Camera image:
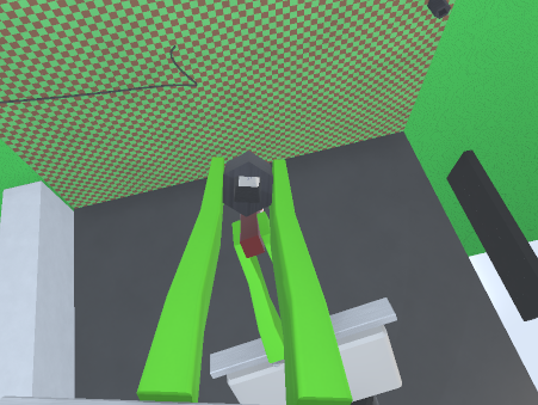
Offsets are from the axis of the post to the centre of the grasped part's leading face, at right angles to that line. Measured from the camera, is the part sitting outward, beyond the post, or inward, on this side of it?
Inward
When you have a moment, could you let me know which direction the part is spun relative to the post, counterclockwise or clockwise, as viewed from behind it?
Clockwise
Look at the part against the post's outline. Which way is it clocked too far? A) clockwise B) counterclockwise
A
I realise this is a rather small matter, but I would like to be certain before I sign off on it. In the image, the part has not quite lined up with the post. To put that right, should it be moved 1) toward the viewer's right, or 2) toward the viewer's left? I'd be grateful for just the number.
1
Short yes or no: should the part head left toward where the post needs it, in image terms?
No
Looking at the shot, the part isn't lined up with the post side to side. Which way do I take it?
Right
